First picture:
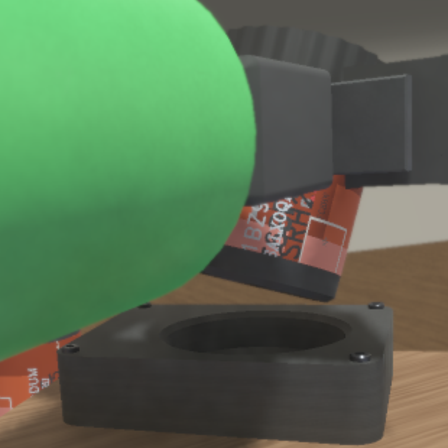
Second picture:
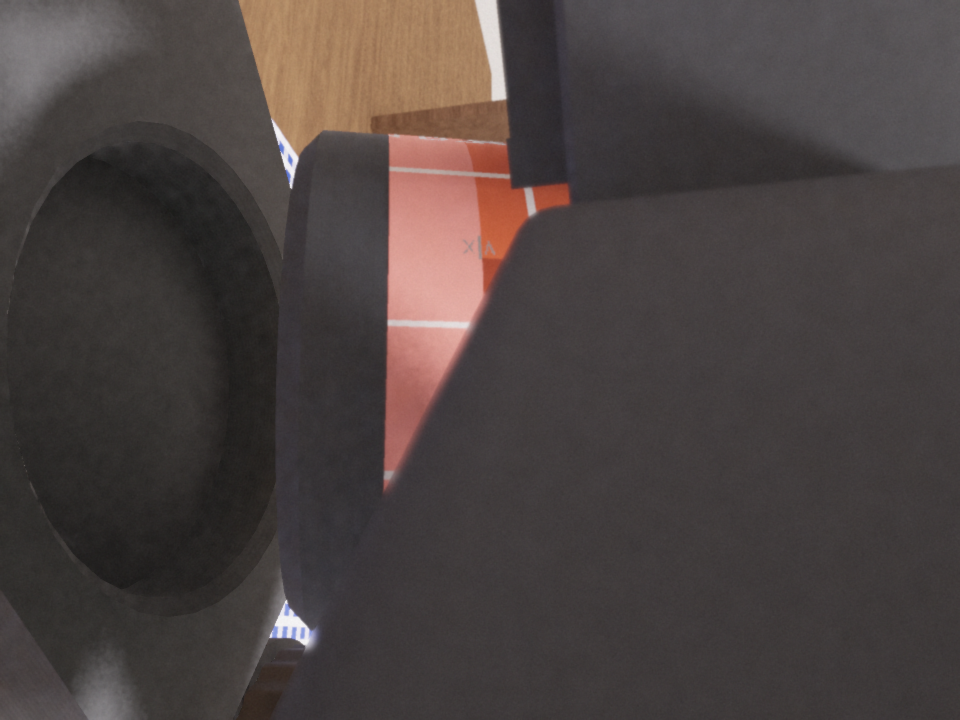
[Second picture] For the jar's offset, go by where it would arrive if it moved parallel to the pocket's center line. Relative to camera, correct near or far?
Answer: Far
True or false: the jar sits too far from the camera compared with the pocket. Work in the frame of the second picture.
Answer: False
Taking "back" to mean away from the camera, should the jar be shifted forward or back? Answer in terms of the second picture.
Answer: back
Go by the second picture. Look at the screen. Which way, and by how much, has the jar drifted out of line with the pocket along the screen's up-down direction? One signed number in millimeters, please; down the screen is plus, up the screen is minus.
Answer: +2.1 mm
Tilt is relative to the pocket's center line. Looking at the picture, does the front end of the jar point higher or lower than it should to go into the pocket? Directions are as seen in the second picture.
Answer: higher
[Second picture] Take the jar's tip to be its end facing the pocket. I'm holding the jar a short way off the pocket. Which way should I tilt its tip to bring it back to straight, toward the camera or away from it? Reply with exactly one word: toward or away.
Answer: away
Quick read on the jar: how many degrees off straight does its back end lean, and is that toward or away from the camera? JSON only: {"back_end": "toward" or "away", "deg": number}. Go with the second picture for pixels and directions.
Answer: {"back_end": "away", "deg": 19}
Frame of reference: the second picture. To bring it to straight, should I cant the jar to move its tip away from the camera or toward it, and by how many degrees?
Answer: Tip away from the camera, 19°
